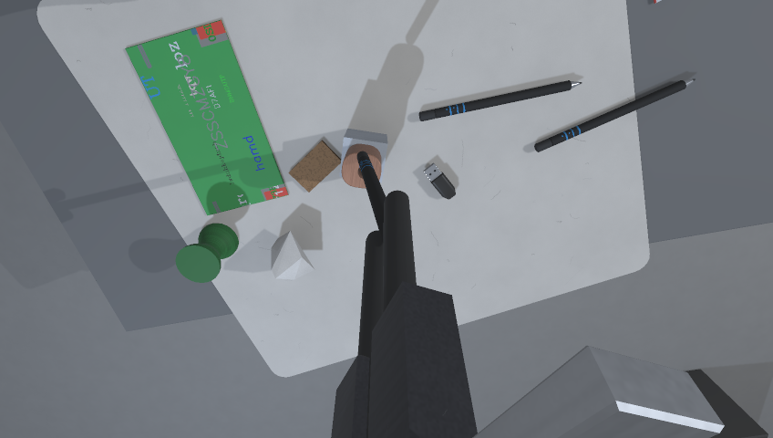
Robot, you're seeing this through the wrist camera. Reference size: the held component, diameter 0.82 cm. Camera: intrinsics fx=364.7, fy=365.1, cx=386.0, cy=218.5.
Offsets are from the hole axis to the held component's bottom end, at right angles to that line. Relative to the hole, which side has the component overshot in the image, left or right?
Left
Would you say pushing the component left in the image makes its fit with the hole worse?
Yes
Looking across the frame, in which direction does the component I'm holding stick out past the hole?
To the left.
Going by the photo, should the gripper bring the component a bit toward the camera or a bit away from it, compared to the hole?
A bit away from the camera, 11.8 mm.
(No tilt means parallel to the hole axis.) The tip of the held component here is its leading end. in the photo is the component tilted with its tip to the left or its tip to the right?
left
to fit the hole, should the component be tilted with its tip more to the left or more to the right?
right
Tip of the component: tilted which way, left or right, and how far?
8° to the left
